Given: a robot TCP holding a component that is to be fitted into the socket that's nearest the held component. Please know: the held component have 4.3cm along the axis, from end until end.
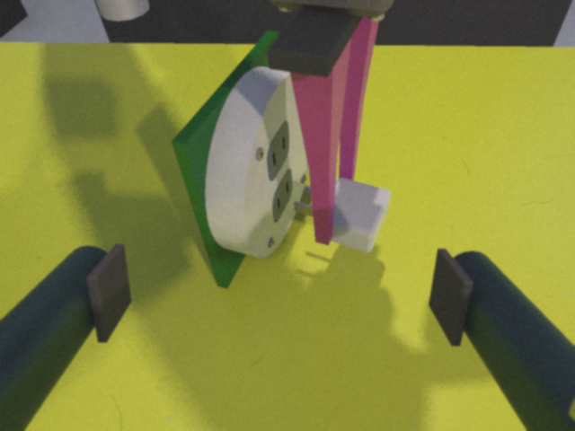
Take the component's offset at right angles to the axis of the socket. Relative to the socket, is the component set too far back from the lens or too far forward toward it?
Too far forward toward the lens, 6 mm.
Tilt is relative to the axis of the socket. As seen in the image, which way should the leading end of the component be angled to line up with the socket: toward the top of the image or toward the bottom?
bottom
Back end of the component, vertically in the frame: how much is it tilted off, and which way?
3°, down
